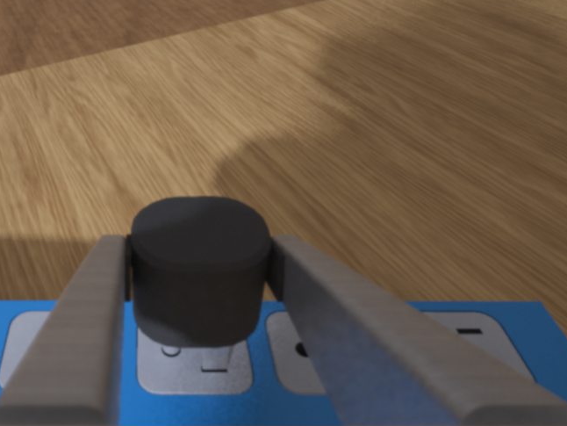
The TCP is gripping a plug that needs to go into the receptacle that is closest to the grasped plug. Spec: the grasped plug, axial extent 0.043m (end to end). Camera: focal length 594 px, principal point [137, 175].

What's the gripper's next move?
It's lined up and straight, so guide it straight in.

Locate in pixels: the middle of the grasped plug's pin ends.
[192, 348]

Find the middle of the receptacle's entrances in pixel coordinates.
[192, 349]

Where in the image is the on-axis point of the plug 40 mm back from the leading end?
[199, 236]

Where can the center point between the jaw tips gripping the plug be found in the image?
[197, 255]

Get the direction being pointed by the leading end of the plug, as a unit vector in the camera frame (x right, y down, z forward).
[0.01, 0.82, 0.58]

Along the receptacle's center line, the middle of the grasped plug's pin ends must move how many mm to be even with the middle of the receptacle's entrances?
0.2 mm

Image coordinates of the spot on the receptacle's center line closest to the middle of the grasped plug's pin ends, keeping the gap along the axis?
[192, 348]
